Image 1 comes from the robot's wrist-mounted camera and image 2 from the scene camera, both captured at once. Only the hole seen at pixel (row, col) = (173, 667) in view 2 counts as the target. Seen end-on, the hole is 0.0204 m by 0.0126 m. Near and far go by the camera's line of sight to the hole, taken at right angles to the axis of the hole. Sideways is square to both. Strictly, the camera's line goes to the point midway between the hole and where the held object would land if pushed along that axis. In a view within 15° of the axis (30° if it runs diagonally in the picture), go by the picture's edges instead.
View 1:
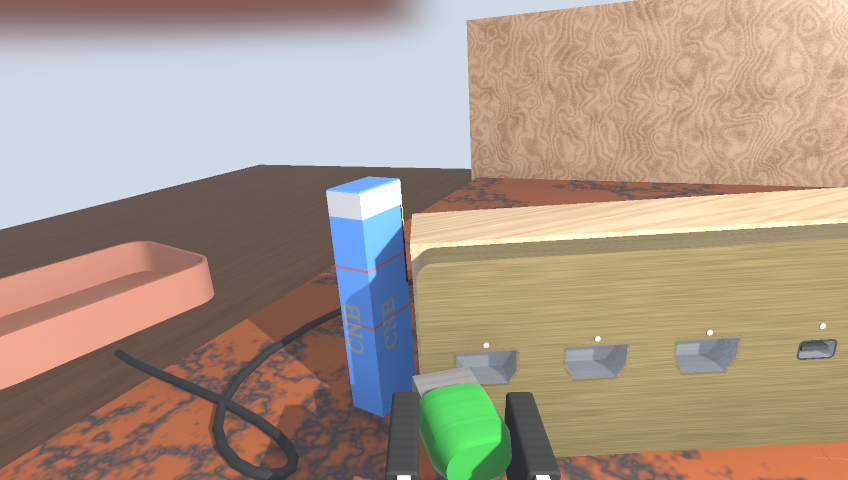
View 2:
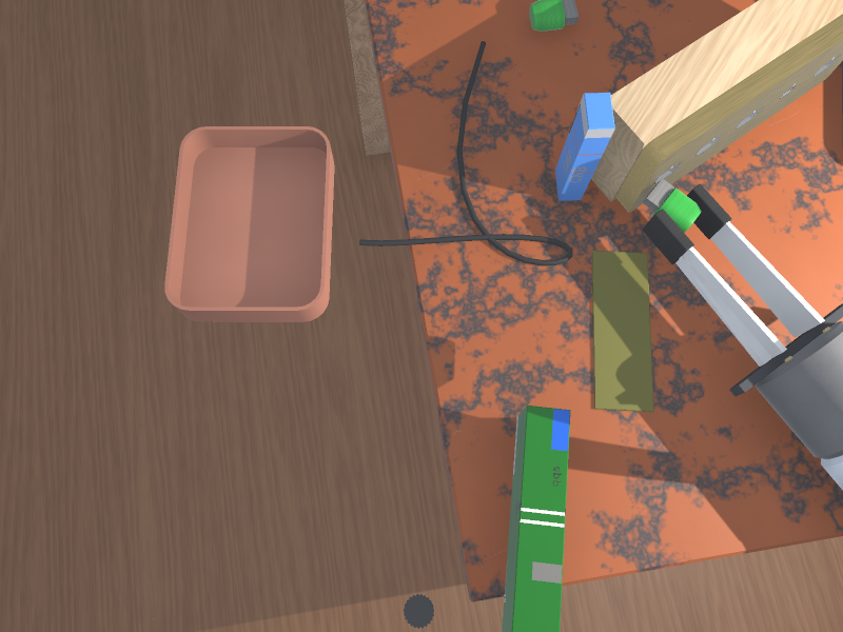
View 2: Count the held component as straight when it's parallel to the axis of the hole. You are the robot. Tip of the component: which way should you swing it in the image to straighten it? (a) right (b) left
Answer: a

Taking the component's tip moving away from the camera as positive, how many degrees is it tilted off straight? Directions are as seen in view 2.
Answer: -12°

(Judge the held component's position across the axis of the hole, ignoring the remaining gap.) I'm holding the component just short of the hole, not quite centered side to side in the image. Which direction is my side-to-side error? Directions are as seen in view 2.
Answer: Leftward.

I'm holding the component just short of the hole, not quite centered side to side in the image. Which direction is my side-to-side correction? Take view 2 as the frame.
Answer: Rightward.
